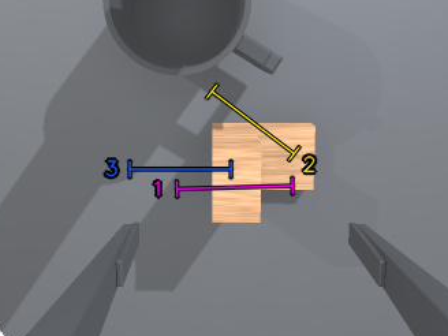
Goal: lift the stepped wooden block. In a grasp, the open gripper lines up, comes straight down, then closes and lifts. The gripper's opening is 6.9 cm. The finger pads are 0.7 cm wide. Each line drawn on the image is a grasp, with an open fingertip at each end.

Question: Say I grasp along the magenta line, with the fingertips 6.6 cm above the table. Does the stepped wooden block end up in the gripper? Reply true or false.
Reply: true
